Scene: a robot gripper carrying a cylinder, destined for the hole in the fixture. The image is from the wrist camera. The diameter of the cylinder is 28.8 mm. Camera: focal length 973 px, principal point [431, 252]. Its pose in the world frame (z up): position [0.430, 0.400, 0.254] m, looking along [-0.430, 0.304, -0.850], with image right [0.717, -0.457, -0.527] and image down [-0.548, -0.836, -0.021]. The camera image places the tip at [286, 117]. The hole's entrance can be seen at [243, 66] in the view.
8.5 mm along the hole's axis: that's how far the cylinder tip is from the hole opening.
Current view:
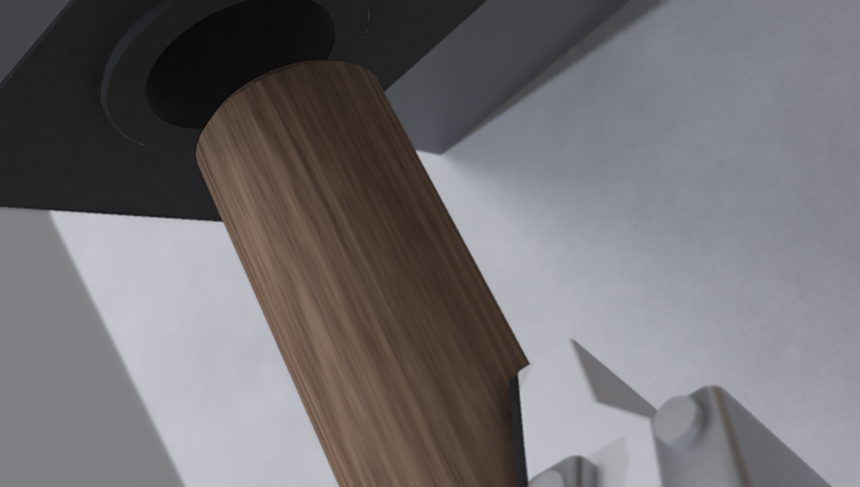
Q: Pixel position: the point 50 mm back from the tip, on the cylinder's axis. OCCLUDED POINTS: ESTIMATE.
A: [434, 421]
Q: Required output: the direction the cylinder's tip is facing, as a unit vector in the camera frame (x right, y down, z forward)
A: [-0.43, -0.83, 0.35]
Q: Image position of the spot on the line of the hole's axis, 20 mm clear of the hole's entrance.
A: [301, 178]
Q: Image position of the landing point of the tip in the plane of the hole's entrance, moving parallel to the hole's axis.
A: [262, 71]
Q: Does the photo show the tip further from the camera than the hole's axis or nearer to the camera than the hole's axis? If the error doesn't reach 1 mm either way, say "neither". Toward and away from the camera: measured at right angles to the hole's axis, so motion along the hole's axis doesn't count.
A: Further
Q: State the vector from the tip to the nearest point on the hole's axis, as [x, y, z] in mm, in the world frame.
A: [0.1, 0.0, 4.1]
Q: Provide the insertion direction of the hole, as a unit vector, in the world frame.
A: [0.00, 1.00, 0.00]
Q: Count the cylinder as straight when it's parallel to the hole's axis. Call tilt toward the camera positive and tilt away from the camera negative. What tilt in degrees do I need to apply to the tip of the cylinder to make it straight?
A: +3°
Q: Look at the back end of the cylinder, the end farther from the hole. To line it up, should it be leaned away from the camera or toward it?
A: Away
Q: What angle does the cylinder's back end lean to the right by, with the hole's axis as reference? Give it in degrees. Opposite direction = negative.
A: -1
